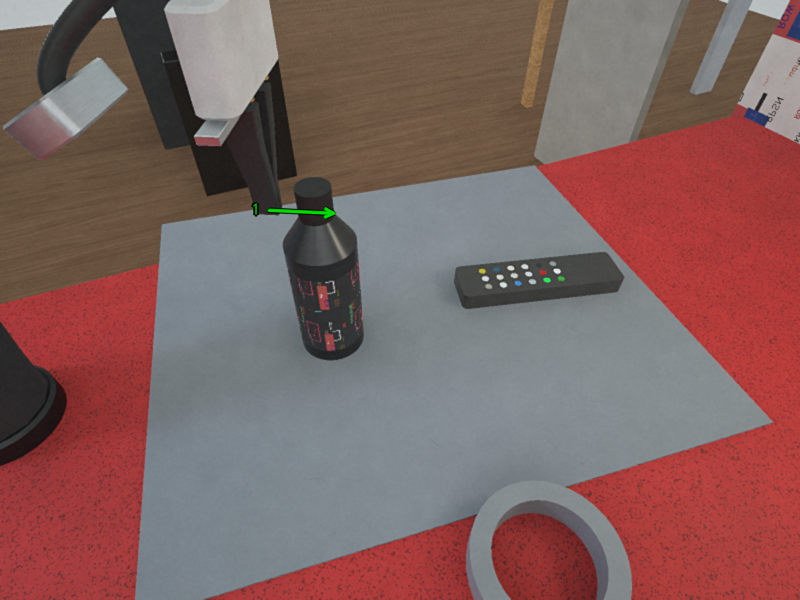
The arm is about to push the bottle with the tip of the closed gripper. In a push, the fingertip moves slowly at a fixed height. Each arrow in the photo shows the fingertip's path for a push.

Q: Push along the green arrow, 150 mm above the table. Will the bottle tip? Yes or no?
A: Yes
